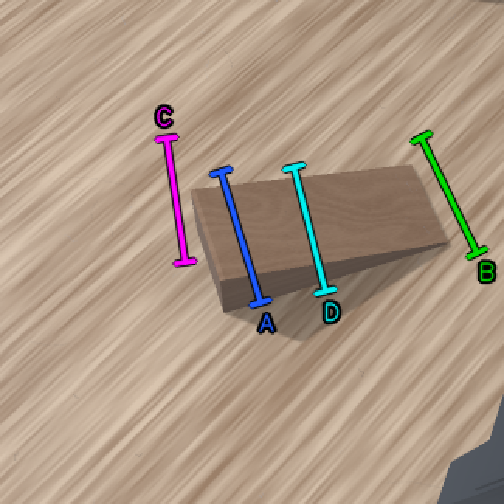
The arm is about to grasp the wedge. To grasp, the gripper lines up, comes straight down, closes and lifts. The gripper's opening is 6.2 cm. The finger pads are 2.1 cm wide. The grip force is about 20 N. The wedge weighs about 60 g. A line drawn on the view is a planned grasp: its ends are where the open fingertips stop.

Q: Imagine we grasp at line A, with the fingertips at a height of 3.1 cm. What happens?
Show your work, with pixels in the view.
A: Open fingertips: [220, 171] and [260, 302]
Way in: clear.
The fingers overlap it by 0.9 cm from their tips.
Width at the pads: 4.2 cm
Once gripped, the pads press on it head-on.
Weight: about 60 g
Center of mass: [290, 234], 2.4 cm horizontally from the middle of where it's gripped
The pads can hold that.
Answer: It's held firmly, and lifts cleanly.
